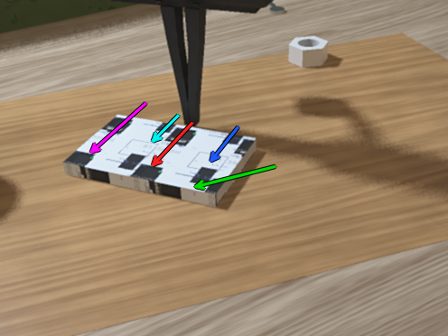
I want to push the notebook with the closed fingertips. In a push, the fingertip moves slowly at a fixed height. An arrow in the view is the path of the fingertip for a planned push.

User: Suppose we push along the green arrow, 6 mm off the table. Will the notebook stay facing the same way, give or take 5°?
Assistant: No.
